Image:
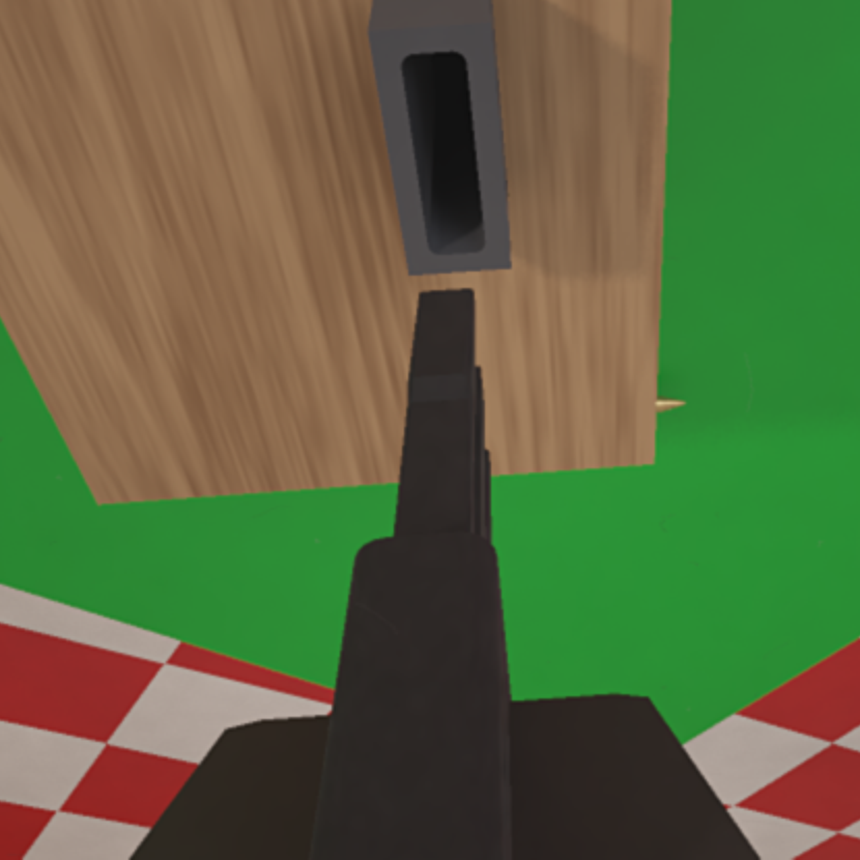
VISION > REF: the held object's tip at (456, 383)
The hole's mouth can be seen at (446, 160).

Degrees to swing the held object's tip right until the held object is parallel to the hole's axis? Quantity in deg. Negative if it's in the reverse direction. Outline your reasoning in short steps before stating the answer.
Tip at (456, 383)
30 mm back along its center line: (444, 699)
If it were straight, that would be at (451, 751)
The difference has a component of 8.4 px left
At about 17.82 px/mm, that's 8.4 / 17.82 = 0.5 mm
Its back end leans asin(0.5 / 30) = 1° that way, so its tip points right
Answer: -1
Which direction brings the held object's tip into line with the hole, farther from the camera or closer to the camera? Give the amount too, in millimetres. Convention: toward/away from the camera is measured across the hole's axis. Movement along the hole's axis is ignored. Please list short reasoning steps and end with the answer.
Tip at (456, 383), hole at (446, 160)
Gap along the axis ≈ 17.5 mm
Pushed straight in, it lands at (458, 251)
Its miss has a component of 89.8 px farther from the camera
Scale that way ≈ 9.12 px/mm
Offset = 89.8 / 9.12 = 9.8 mm
Answer: 9.8 mm closer
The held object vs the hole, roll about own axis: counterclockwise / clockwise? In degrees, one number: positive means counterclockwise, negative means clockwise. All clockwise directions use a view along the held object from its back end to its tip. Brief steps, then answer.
Across its tip, its midline runs from (430, 385) to (483, 381)
Matched to the hole, that would run from (430, 385) to (483, 381)
So it's rolled about 0°
Answer: 0
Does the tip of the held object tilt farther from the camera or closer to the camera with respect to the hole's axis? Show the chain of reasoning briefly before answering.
If it were straight, the held object would be seen about 45° from end-on
It's seen about 35° from end-on
Its back end leans 45 - 35 = 10° closer to the camera, so its tip points farther from the camera
Answer: farther
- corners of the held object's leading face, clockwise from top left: (418, 291), (473, 287), (491, 466), (441, 469)
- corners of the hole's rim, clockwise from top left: (399, 54), (465, 50), (486, 251), (429, 256)
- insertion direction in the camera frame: [-0.05, -0.64, 0.76]
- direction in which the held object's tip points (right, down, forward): [-0.05, -0.51, 0.86]
